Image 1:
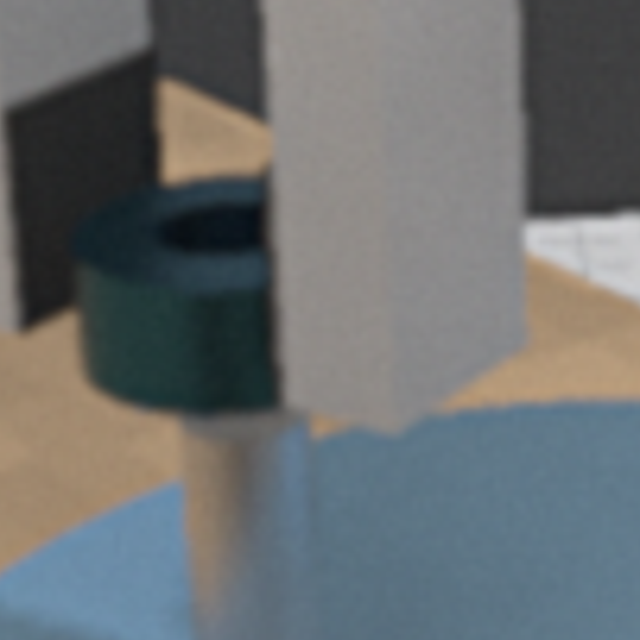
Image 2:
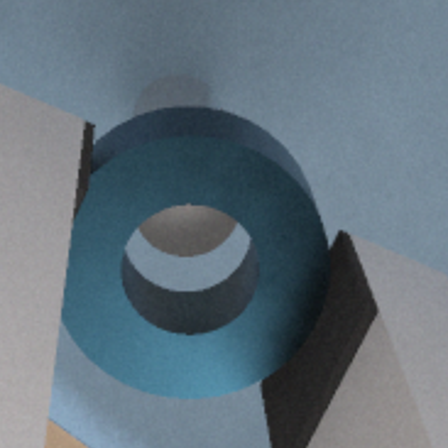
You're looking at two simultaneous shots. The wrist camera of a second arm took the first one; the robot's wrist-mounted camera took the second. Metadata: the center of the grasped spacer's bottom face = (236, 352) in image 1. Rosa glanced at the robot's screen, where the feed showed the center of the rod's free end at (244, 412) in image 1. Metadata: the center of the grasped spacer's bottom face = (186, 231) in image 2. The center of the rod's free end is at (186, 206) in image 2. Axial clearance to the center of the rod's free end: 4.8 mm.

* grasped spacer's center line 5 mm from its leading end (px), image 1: (233, 284)
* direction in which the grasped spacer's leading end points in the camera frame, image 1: [0.01, 0.97, 0.24]
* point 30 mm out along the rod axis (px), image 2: (199, 350)
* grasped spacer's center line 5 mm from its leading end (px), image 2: (188, 252)
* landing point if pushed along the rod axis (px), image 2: (184, 212)
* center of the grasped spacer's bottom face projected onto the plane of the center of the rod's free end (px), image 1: (240, 416)
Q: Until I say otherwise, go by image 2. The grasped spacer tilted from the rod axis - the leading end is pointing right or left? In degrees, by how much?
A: 0 degrees
